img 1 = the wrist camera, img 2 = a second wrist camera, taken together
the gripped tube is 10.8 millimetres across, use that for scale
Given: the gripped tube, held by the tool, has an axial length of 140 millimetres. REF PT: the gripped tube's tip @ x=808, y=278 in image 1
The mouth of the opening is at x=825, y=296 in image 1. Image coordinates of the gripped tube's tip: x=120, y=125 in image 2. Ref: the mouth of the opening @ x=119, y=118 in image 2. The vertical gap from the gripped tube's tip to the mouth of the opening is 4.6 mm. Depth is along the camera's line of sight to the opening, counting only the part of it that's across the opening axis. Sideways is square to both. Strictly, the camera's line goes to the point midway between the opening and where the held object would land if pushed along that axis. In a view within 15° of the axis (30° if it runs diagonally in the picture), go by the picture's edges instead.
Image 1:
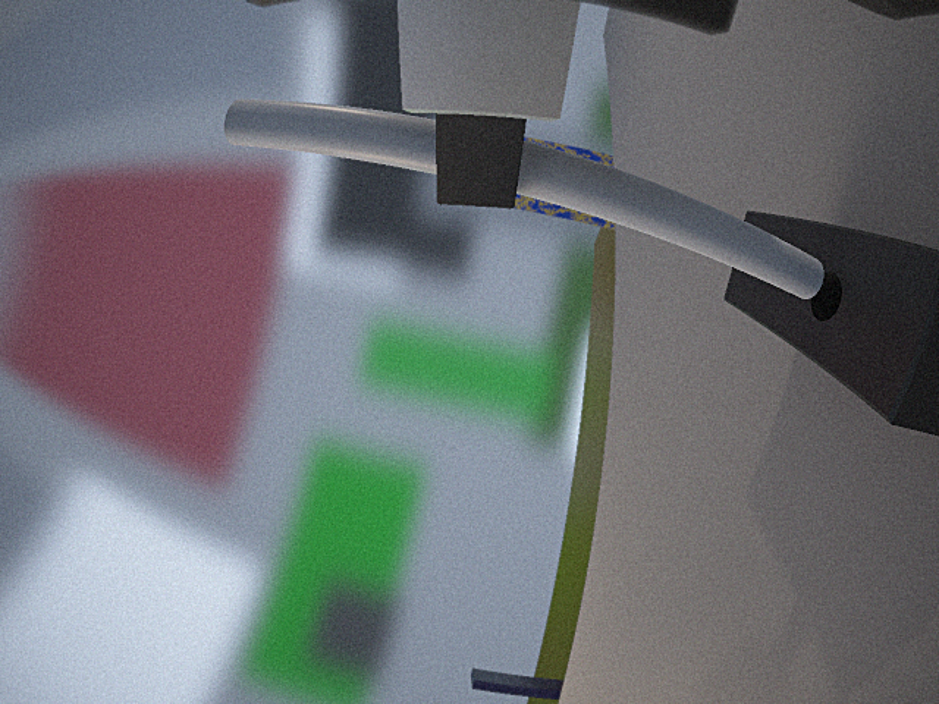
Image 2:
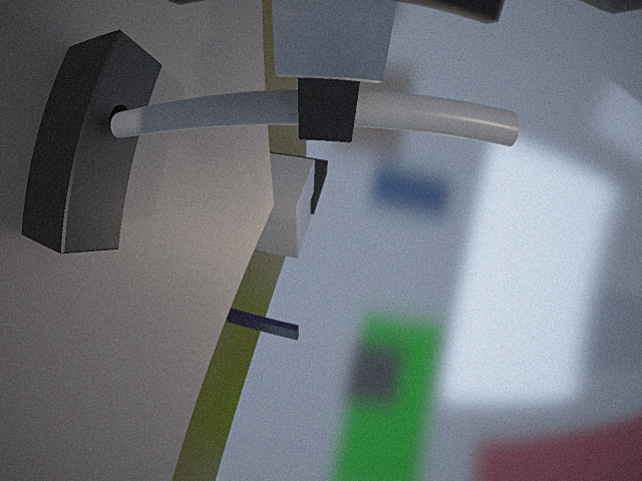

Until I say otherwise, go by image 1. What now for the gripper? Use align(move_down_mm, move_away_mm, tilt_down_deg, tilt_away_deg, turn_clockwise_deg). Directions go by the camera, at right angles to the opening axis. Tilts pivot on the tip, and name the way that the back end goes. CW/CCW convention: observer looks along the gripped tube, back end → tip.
align(2.7, -3.6, 4, 5, 0)
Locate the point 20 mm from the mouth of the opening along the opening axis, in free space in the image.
x=767, y=274
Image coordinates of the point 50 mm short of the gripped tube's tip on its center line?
x=643, y=205
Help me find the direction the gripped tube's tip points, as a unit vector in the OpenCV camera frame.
[0.97, 0.24, 0.04]
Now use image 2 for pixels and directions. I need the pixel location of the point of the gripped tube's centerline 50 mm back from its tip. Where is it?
x=220, y=110
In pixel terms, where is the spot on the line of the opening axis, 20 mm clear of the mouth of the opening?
x=152, y=118
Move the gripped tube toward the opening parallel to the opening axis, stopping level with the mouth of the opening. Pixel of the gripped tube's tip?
x=113, y=125
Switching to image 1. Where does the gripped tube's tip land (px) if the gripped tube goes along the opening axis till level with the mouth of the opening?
x=820, y=283
